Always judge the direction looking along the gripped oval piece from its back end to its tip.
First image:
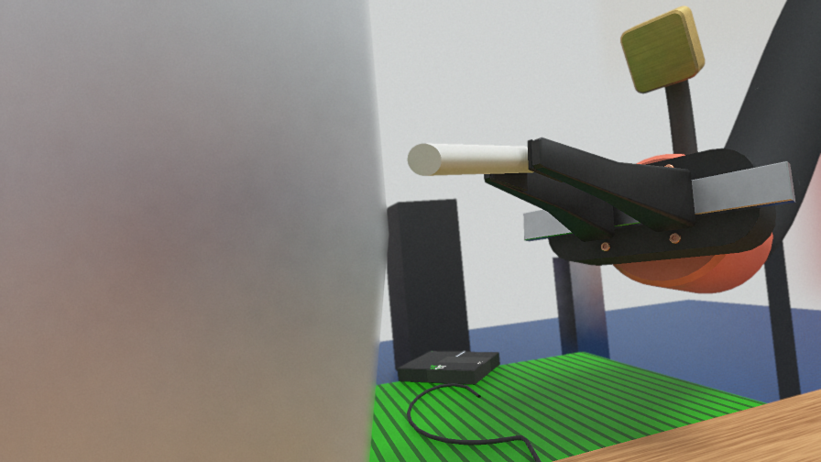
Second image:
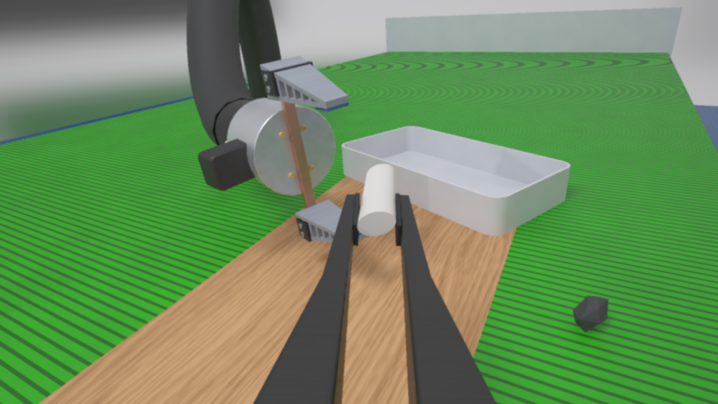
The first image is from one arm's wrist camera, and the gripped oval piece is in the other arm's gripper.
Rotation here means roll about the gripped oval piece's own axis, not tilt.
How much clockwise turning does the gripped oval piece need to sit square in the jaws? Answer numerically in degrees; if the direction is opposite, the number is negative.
16.2

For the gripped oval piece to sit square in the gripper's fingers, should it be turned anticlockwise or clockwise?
clockwise
